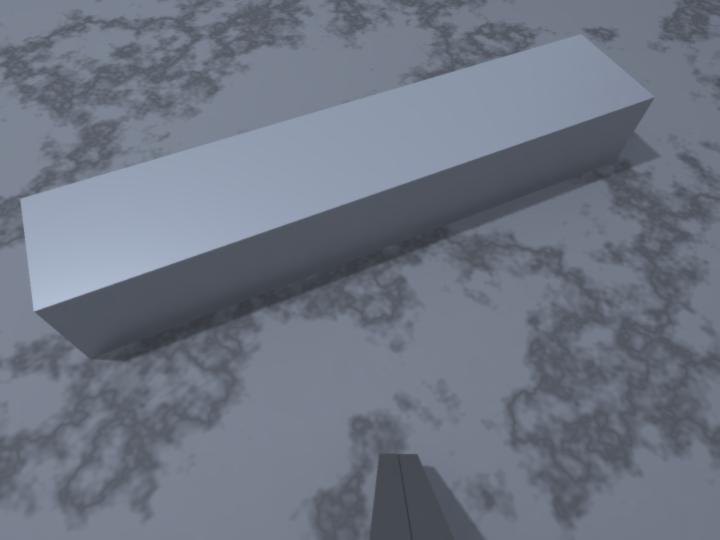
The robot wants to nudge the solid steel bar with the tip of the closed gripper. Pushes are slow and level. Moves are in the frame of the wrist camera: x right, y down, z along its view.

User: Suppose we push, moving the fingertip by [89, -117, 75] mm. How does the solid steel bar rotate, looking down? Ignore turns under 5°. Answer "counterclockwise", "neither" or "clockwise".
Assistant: counterclockwise

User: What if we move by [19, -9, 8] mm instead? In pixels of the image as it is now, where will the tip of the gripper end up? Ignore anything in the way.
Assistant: [468, 424]

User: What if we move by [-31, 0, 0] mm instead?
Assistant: [268, 472]

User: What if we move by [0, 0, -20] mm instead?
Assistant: [404, 514]

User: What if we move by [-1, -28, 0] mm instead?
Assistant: [391, 357]

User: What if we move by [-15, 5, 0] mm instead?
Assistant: [334, 493]
